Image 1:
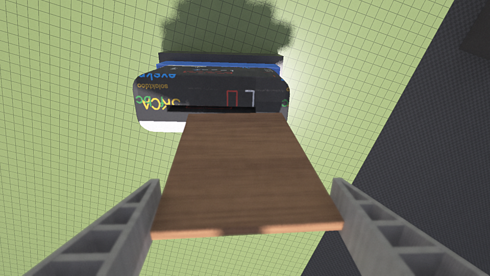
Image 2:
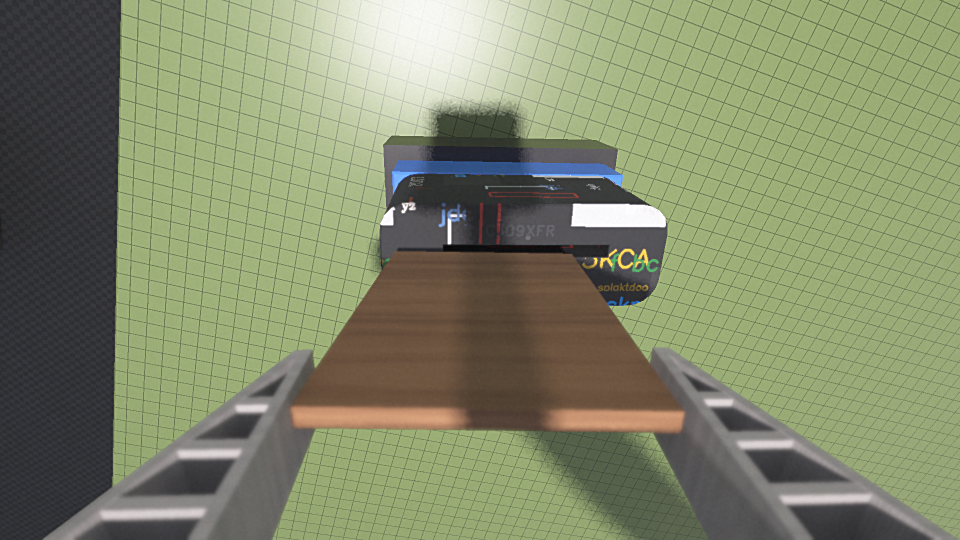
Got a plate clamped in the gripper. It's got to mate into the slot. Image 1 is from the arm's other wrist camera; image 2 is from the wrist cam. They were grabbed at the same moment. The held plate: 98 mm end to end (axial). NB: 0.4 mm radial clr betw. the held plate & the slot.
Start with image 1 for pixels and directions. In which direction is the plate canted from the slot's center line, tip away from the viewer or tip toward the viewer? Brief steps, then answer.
Tip at (235, 115)
50 mm back along its center line: (240, 154)
If it were straight, that would be at (233, 145)
The difference has a component of 6.7 px away from the viewer
At about 1.81 px/mm, that's 6.7 / 1.81 = 3.7 mm
Its tail end leans asin(3.7 / 50) = 4° that way, so its tip points toward the viewer
Final answer: Toward
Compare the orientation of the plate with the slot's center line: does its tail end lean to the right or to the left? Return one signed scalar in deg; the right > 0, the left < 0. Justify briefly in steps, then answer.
Tip at (235, 115)
50 mm back along its center line: (240, 154)
If it were straight, that would be at (233, 145)
The difference has a component of 9.0 px to the right
At about 1.98 px/mm, that's 9.0 / 1.98 = 4.5 mm
Its tail end leans asin(4.5 / 50) = 5° that way, so its tip points to the left
Final answer: +5
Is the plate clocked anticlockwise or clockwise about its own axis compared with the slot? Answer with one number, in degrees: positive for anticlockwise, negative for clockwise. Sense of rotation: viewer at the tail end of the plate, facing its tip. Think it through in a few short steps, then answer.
Across its tip, its midline runs from (188, 116) to (281, 115)
Matched to the slot, that would run from (188, 115) to (281, 115)
So it's rolled about 1° anticlockwise
Final answer: +1
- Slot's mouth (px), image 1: (211, 109)
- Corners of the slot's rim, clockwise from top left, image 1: (166, 105), (256, 107), (255, 113), (167, 111)
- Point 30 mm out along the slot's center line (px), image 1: (206, 122)
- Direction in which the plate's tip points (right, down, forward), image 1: [-0.08, -0.47, 0.88]
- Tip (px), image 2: (483, 257)
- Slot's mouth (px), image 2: (526, 251)
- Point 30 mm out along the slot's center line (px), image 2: (541, 282)
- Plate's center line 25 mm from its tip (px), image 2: (483, 279)
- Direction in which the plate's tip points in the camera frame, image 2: [0.00, -0.30, 0.96]
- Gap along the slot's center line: 10.4 mm
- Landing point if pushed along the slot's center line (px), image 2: (481, 248)
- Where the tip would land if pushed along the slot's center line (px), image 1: (236, 111)
